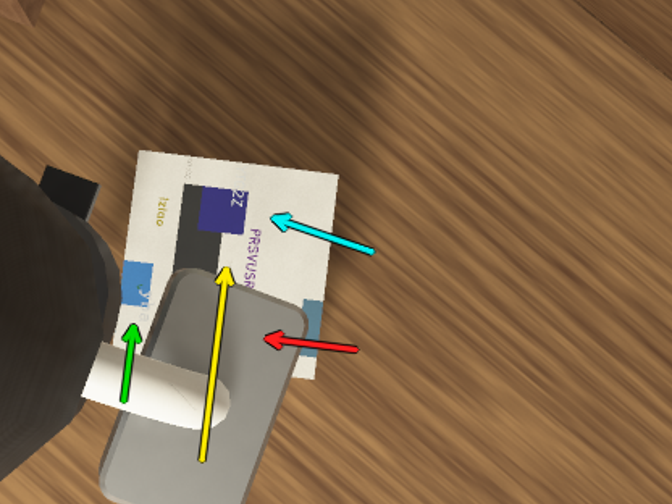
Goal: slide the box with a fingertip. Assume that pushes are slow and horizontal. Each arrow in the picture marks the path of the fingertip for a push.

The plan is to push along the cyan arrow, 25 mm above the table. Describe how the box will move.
It slides, and turns counterclockwise by about 20° (seen from above).
